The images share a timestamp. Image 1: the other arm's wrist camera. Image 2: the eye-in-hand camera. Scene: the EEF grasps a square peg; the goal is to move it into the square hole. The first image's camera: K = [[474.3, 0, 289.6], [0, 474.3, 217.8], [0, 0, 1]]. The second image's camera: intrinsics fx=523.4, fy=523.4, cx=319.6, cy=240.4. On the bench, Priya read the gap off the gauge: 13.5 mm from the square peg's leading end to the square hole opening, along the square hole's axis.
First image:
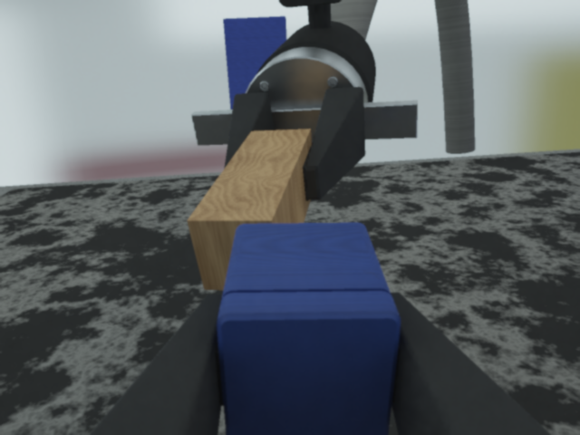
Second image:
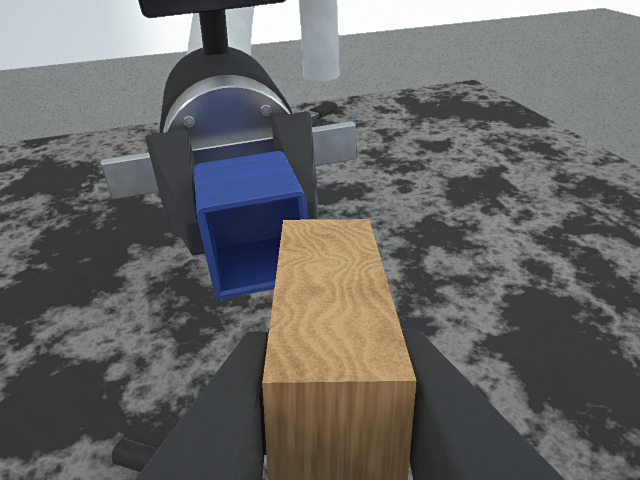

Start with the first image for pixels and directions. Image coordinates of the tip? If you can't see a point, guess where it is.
(235,257)
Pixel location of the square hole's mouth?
(300,279)
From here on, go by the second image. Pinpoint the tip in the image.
(326,258)
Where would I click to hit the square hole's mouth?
(259,247)
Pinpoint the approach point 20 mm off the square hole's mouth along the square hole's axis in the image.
(268,281)
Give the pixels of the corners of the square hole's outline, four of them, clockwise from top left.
(205,215), (298,199), (307,276), (221,293)
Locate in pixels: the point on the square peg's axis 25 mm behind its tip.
(329,299)
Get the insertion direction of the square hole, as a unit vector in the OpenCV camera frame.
[-0.23, -0.47, 0.85]
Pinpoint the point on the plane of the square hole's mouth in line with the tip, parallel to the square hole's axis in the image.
(316,237)
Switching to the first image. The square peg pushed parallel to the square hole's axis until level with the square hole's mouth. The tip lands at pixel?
(231,281)
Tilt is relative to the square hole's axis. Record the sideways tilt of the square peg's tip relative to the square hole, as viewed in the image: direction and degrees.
Left, 11°
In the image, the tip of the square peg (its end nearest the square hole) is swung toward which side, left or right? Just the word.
left
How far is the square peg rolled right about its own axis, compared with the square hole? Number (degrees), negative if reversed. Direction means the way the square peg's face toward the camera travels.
-5
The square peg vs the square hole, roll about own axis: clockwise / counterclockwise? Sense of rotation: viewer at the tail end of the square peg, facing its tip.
Clockwise
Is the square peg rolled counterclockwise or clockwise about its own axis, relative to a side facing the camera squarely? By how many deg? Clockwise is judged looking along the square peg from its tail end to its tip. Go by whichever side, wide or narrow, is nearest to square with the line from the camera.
Clockwise, 30°
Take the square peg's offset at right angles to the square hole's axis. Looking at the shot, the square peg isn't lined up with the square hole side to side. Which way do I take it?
Right
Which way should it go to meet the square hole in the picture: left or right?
Right
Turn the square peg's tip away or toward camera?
toward
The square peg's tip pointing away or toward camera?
away
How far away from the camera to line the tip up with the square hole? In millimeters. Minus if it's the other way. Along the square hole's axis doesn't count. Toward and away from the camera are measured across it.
-2
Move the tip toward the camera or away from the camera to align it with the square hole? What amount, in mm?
Toward, 2 mm
